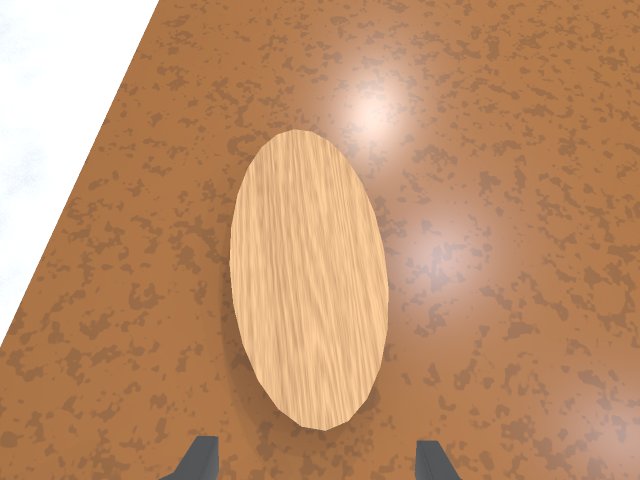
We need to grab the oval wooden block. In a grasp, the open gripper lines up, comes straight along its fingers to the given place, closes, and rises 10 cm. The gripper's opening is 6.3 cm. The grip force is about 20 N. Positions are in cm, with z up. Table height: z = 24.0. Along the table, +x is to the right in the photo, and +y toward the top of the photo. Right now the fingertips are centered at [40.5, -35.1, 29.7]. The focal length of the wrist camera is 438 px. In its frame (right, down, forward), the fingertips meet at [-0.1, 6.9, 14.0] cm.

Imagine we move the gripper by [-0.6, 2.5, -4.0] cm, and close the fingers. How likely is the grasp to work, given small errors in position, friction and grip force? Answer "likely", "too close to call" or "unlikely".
unlikely

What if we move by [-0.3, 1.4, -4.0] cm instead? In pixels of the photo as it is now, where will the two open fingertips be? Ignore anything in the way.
[234, 414] and [385, 417]

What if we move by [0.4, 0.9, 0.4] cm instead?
[230, 423] and [427, 427]

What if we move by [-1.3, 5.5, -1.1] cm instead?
[205, 298] and [365, 301]
